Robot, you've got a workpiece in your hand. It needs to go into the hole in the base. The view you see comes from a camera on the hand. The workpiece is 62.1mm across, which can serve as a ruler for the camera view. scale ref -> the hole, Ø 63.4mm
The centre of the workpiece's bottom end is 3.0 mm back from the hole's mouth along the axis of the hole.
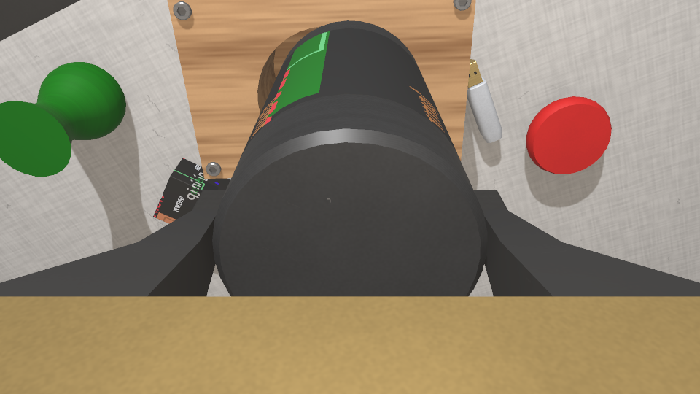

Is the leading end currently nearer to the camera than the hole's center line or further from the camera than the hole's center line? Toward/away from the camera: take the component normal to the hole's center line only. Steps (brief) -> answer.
Leading end at (349, 95), hole at (329, 101)
Gap along the axis ≈ 3.0 mm
Pushed straight in, it lands at (349, 92)
Its miss has a component of 9.4 px nearer to the camera
Scale that way ≈ 2.21 px/mm
Offset = 9.4 / 2.21 = 4.3 mm
So: Nearer

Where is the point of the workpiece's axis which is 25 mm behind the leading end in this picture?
(349, 116)

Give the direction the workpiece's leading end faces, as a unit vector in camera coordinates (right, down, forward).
[0.00, -0.50, 0.86]

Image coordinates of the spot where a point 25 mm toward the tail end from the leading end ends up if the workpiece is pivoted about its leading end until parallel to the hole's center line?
(349, 116)
